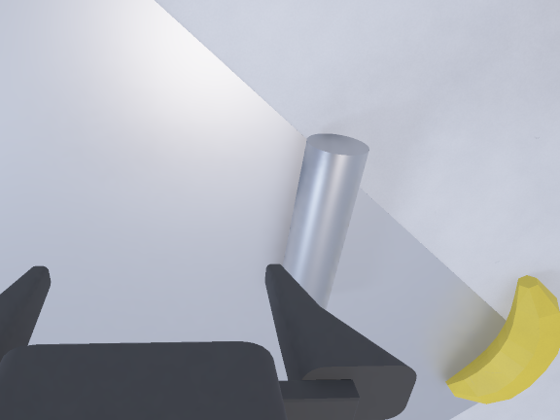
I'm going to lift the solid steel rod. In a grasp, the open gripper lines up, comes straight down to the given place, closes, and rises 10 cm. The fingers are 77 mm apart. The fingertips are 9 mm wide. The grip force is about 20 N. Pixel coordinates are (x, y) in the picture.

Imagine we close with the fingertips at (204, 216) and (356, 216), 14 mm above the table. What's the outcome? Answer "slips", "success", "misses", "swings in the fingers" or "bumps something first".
success
